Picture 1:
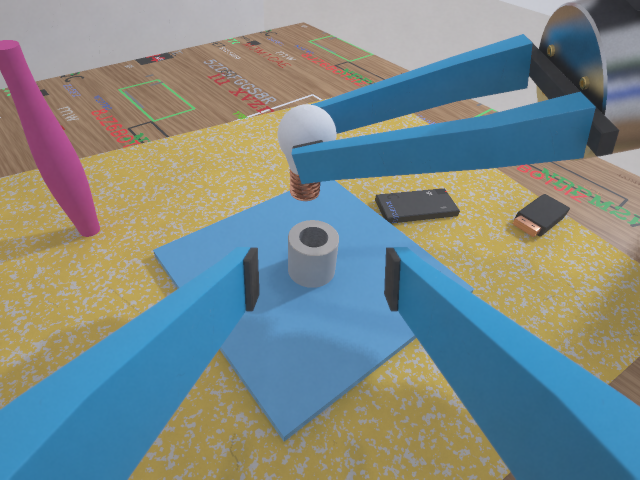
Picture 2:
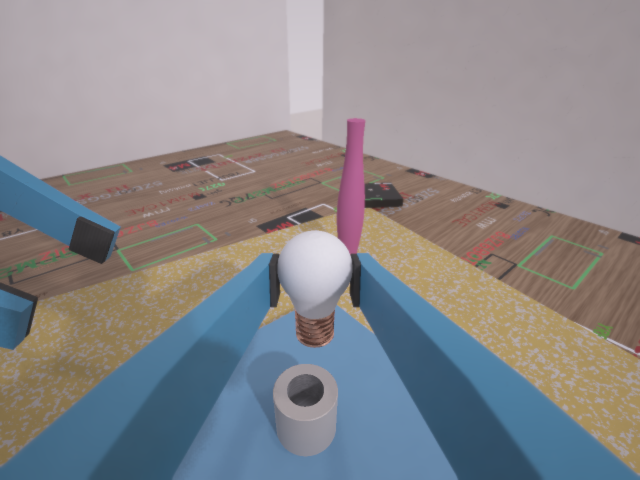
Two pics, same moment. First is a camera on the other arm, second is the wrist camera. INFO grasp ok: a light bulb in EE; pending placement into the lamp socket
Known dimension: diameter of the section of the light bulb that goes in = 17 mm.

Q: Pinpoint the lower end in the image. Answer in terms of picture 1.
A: (304, 192)
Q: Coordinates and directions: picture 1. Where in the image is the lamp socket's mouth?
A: (313, 236)
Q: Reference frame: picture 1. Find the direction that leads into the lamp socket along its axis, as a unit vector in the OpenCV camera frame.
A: [-0.06, 0.70, 0.71]
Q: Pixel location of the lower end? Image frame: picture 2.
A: (314, 334)
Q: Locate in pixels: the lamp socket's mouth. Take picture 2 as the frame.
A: (305, 389)
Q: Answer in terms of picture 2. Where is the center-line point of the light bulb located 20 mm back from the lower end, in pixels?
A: (314, 298)
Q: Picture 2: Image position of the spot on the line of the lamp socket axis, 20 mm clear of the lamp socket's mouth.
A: (304, 360)
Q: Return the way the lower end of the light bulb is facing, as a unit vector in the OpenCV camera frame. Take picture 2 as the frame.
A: [0.00, 0.85, 0.53]
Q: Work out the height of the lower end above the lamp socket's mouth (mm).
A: 29.8
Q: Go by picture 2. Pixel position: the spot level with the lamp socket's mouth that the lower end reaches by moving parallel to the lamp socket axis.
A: (314, 378)
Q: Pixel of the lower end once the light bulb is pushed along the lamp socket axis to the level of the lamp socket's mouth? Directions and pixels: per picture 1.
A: (303, 231)
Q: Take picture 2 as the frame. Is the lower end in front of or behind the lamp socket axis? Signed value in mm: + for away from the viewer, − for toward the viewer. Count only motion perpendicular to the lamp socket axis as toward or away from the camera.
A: 6.3
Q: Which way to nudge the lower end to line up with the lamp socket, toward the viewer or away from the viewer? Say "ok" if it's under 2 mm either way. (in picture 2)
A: toward
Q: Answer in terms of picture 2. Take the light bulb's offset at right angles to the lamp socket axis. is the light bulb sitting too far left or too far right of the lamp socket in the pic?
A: too far right
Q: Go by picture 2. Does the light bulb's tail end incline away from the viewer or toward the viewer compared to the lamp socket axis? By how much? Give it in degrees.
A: 0 deg
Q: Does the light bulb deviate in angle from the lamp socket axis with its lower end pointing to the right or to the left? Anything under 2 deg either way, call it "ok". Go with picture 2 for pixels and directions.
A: ok
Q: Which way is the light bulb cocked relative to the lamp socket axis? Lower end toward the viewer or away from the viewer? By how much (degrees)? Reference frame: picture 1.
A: 0 deg
